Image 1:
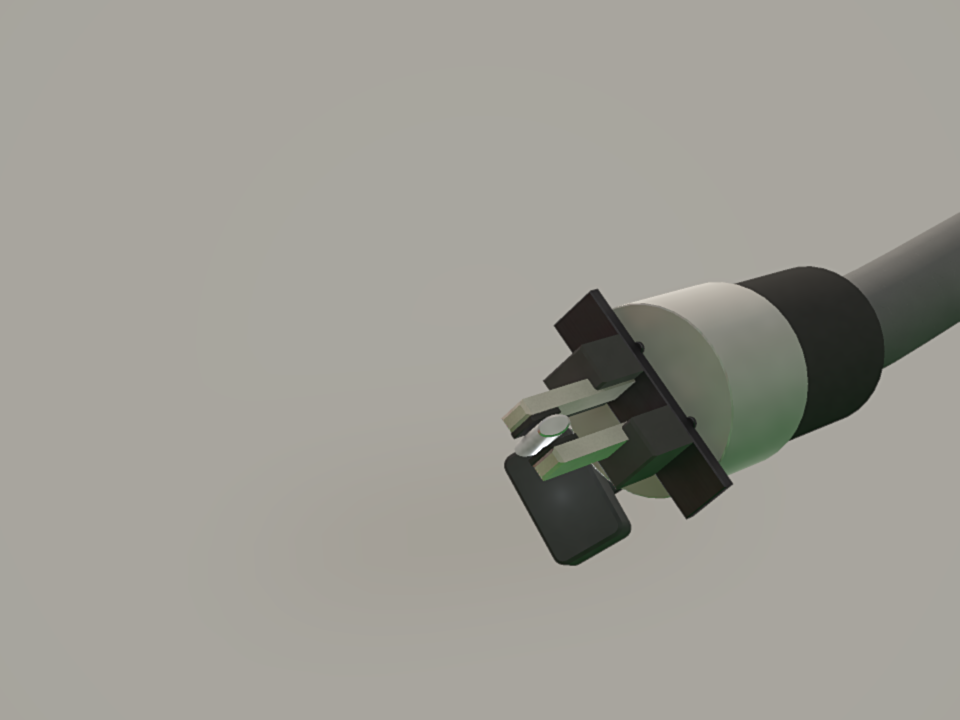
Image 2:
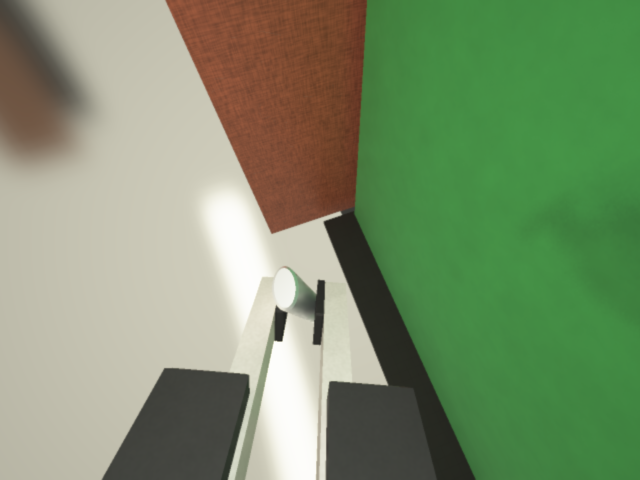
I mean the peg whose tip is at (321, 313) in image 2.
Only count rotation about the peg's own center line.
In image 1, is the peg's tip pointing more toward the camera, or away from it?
toward
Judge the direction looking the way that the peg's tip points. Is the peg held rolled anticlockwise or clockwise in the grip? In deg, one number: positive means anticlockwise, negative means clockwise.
10
